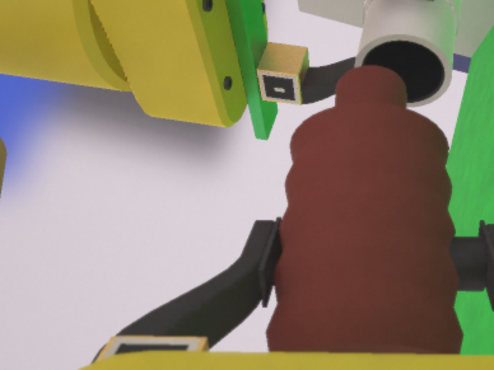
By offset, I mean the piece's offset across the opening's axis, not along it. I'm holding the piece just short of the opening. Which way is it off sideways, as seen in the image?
Left.
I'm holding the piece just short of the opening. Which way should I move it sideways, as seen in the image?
Right.
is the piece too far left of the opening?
yes
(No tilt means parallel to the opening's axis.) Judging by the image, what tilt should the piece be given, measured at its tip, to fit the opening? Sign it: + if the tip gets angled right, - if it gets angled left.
7°
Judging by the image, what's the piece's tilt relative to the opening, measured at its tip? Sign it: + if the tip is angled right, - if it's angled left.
-7°
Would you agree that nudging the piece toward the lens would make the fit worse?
No
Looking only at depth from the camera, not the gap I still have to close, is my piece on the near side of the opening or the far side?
It's on the far side.
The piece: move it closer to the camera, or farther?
Closer
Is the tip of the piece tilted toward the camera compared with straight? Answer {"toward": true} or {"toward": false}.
{"toward": true}
